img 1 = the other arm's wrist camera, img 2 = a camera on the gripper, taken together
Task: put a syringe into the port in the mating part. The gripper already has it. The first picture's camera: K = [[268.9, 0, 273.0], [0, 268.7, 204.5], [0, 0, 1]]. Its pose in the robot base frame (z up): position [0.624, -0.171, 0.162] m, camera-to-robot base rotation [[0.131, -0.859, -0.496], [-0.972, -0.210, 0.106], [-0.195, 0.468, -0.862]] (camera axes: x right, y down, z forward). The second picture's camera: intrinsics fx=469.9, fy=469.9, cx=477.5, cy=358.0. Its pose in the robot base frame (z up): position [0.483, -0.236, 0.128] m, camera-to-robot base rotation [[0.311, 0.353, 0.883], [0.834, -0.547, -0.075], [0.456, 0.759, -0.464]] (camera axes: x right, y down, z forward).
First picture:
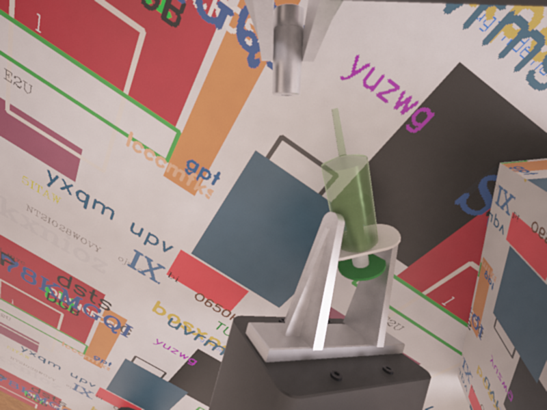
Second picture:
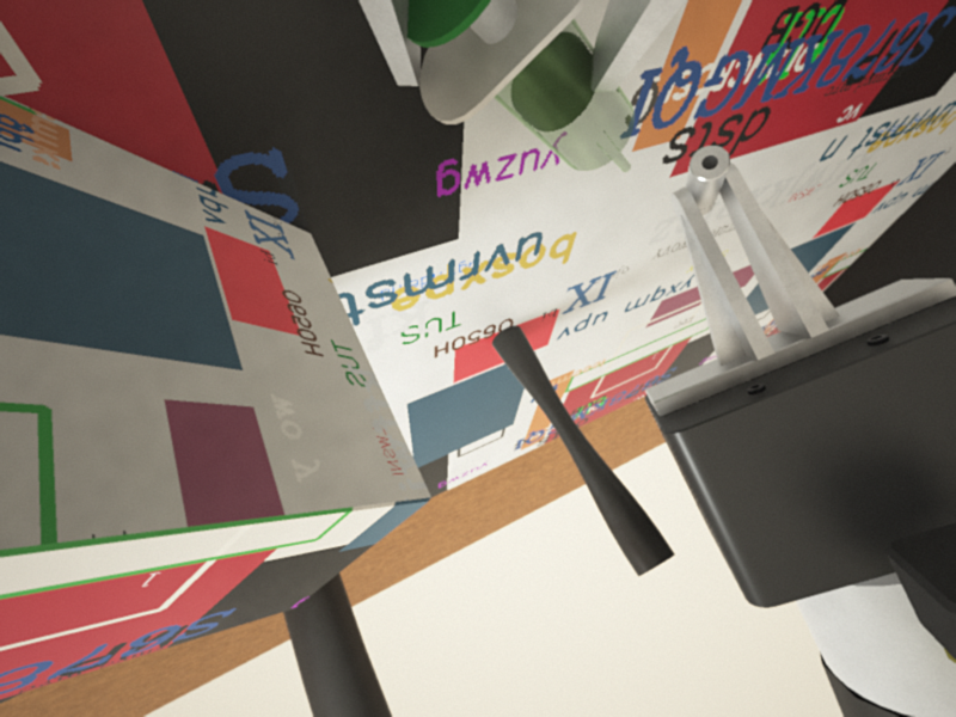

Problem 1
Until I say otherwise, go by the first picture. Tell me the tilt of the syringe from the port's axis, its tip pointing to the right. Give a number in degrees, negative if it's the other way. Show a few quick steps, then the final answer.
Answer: Tip at [334, 108]
50 mm back along its center line: [351, 209]
If it were straight, that would be at [325, 217]
The difference has a component of 27.4 px to the right
At about 2.06 px/mm, that's 27.4 / 2.06 = 13.3 mm
Its tail end leans asin(13.3 / 50) = 15° that way, so its tip points to the left
Answer: -15
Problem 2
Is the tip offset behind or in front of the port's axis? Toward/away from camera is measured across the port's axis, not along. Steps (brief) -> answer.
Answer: The first picture: tip at [334, 108], port at [286, 95]
The second picture: tip at [626, 167], port at [709, 162]
Let g be the gap along the axis, d the offset away from the first picture's camera, and s the offset to the right in the first picture
s ≈ 20.2 mm
In the first picture it looks 5.1 mm out along the axis: 0.99 g + 0.11 d - 0.01 s = 5.1
In the second picture it looks -23.0 mm across the axis (right is positive): -0.75 d - 0.66 s = -23.0
Solving: g = 3.9 mm, d = 12.9 mm
Answer: Behind
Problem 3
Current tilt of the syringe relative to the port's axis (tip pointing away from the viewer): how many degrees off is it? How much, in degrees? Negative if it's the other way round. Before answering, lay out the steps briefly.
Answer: If it were straight, the syringe would be seen about 86° from end-on
It's seen about 97° from end-on
Its tail end leans 97 - 86 = 11° away from the viewer, so its tip points toward the viewer
Answer: -11
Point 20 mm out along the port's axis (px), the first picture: [284, 146]
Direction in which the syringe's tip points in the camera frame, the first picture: [-0.26, -0.89, -0.39]
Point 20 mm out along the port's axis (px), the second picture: [720, 125]
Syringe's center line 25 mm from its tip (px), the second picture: [593, 130]
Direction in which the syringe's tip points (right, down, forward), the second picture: [0.60, 0.08, 0.79]
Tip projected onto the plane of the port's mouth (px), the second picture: [626, 173]
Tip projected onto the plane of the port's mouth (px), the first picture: [335, 99]
